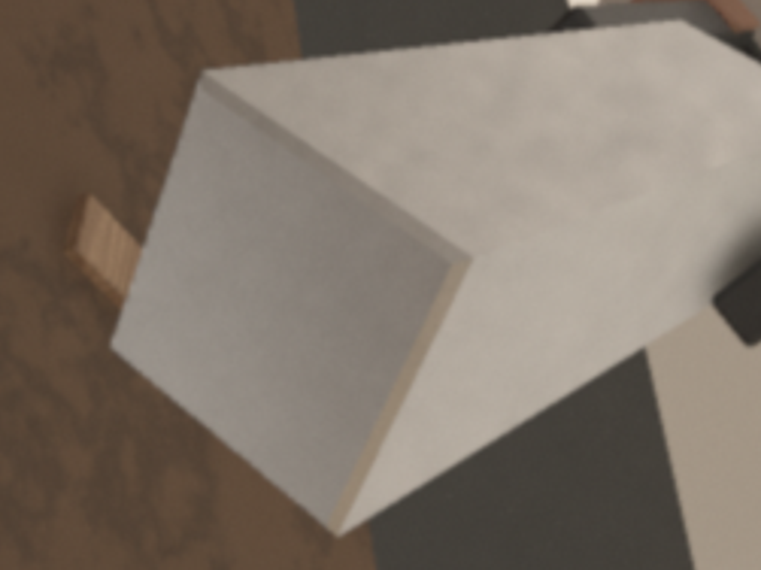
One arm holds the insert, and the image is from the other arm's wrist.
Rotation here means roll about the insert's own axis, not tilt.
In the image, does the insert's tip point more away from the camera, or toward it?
toward
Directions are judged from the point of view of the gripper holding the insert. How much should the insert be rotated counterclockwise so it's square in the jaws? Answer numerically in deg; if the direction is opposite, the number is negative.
19
